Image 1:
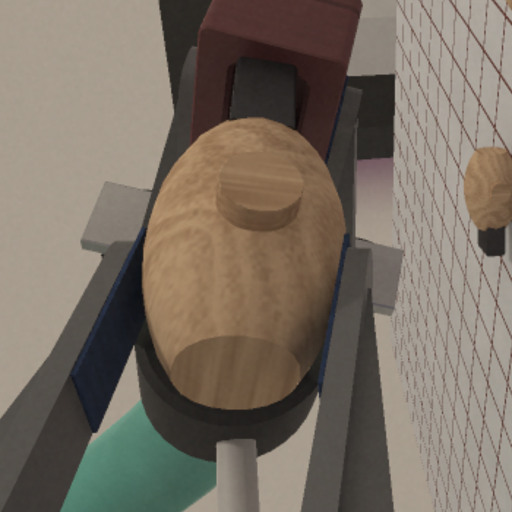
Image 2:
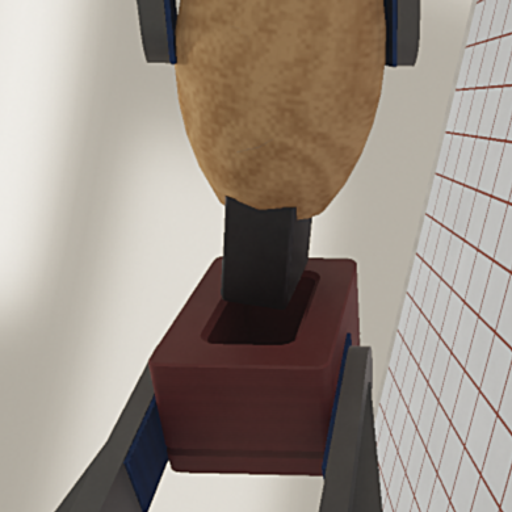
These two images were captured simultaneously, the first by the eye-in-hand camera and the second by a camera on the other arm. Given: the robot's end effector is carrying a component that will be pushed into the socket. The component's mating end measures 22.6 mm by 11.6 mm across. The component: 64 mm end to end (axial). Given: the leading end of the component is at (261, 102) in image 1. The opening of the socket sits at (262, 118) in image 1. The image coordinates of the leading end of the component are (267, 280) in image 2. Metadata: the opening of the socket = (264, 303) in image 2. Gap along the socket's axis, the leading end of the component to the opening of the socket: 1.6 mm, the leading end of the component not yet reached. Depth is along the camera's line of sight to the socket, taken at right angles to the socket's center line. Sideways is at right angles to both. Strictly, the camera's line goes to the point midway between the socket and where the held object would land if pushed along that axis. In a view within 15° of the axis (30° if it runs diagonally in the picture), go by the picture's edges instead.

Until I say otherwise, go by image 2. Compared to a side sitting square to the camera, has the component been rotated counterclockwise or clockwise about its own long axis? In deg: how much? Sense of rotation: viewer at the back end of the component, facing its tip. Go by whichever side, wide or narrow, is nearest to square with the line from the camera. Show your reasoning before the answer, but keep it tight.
Across its tip, its midline runs from (237, 276) to (296, 285)
Square to the camera, that would run from (236, 278) to (297, 283)
So it's rolled about 11° clockwise
Answer: 11° clockwise
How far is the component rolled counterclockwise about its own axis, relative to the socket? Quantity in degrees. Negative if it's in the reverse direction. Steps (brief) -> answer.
Across its tip, its midline runs from (237, 276) to (296, 285)
Matched to the socket, that would run from (237, 276) to (296, 285)
So it's rolled about 0°
Answer: 0
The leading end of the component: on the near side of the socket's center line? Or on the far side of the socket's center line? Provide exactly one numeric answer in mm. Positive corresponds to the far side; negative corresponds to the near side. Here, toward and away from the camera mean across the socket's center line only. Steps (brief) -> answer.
Image 2: tip at (267, 280), socket at (264, 303)
Image 1: tip at (261, 102), socket at (262, 118)
Let g be the gap along the axis, d the offset away from image 2's camera, and s the offset to the right in image 2
s ≈ 0.9 mm
In image 2 it looks 4.2 mm out along the axis: 0.88 g + 0.48 d = 4.2
In image 1 it looks -2.9 mm out along the axis: 0.7 g - 0.66 d - 0.26 s = -2.9
Solving: g = 1.6 mm, d = 5.8 mm
Answer: 5.8
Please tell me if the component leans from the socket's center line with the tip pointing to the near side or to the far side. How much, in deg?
1° to the near side
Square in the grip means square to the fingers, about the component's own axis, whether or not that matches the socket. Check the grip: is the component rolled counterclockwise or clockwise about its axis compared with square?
Clockwise
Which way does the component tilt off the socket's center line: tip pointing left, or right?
Left
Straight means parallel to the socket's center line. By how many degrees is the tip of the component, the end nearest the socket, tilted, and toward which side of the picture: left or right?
9° to the left
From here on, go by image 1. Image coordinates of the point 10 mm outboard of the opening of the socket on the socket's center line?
(251, 151)
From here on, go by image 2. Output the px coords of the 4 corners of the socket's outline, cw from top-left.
(241, 271), (317, 272), (291, 342), (202, 340)
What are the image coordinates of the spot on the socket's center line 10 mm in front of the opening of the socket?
(258, 253)
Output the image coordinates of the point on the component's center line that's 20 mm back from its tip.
(275, 178)
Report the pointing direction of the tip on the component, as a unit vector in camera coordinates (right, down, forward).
[-0.17, 0.89, 0.42]
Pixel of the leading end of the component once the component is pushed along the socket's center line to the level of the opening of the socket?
(268, 288)
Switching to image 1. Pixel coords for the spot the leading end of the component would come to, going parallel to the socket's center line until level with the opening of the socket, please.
(262, 97)
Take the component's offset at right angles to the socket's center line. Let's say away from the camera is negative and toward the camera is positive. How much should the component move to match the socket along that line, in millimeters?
-5.7 mm
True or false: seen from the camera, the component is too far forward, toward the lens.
True
